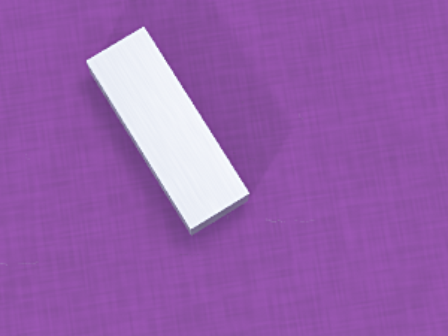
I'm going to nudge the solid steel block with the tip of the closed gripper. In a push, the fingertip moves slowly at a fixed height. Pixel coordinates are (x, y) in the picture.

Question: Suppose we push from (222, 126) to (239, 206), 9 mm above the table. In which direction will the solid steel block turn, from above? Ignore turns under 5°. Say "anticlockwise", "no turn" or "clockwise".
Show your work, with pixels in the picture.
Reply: In the picture, it goes mostly down.
The center of mass is at (167, 131).
The push's line passes right of the center of mass.
Pushing down, right of the center of mass, turns it clockwise.
Answer: clockwise
